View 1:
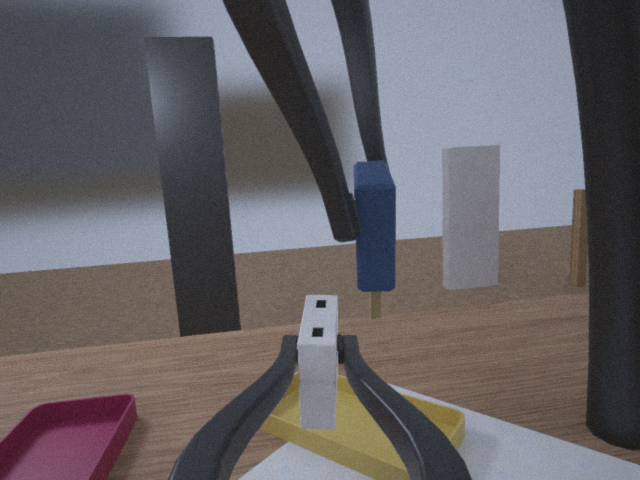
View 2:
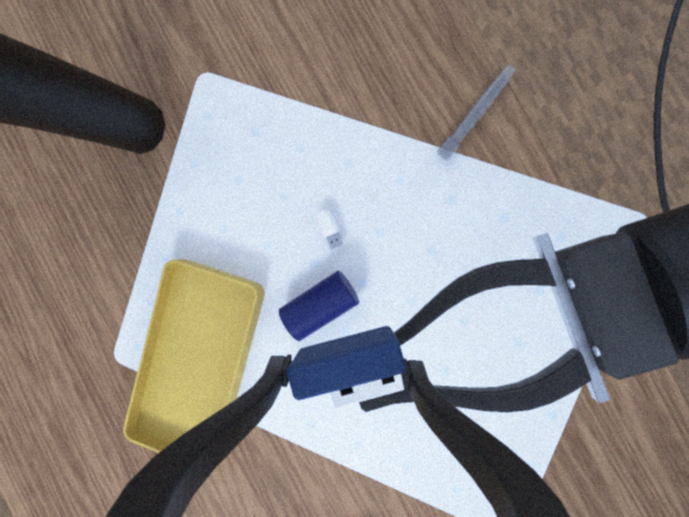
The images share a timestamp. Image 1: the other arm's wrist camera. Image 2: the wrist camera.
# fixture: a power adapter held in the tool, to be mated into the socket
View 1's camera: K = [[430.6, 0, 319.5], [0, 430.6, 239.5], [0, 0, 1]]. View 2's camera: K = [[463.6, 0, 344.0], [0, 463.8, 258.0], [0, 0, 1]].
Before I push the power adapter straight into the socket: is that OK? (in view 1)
No. Swing the power adapter's tail end 3° right, pivoting on its tip. Move the power adapter 0.0229 m left and 0.0040 m to the near side. Then slide it straight in.
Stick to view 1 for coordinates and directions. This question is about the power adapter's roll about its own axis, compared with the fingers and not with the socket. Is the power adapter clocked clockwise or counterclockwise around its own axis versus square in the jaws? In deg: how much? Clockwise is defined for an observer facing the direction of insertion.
counterclockwise, 17°
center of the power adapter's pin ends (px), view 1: (374, 302)
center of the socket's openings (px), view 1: (319, 317)
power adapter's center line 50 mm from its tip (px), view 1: (372, 186)
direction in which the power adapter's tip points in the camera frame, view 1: [0.06, 0.94, 0.35]
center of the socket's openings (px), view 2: (367, 384)
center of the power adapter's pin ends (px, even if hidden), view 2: (347, 344)
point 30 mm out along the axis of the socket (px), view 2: (369, 398)
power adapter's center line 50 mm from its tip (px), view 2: (346, 367)
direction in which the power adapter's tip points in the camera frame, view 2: [0.02, 0.01, 1.00]
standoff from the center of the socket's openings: 0.0055 m
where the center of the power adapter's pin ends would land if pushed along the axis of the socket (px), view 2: (348, 343)
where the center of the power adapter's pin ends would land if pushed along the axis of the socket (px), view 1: (373, 313)
